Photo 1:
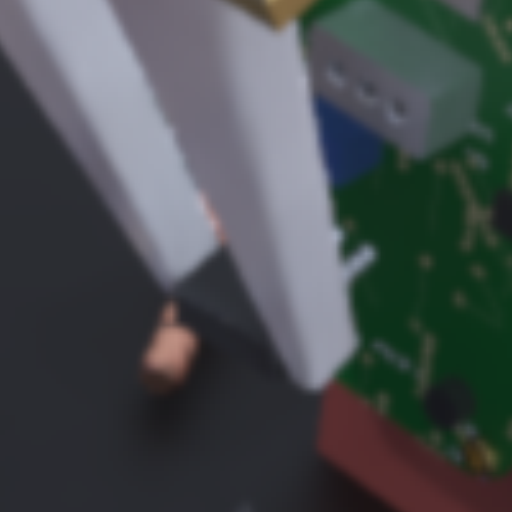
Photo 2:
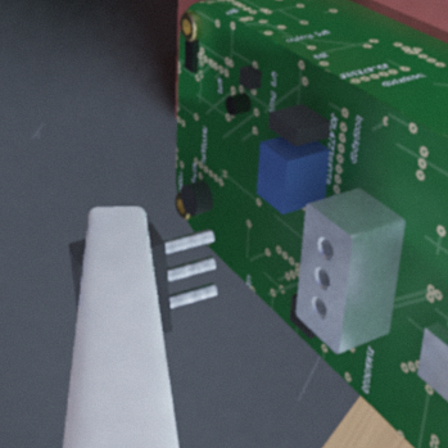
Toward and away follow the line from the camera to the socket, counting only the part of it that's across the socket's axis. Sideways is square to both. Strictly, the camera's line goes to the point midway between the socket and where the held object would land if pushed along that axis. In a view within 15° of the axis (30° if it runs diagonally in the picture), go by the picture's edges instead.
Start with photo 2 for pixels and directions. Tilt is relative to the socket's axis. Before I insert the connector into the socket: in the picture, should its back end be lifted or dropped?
Dropped
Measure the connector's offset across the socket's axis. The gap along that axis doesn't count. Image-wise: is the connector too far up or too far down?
Too far up
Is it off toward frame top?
Yes
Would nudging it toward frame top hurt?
Yes
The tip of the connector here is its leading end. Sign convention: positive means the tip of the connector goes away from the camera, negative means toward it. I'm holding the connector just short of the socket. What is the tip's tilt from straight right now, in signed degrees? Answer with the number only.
-10.2
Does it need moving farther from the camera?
No.
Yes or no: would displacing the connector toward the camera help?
Yes
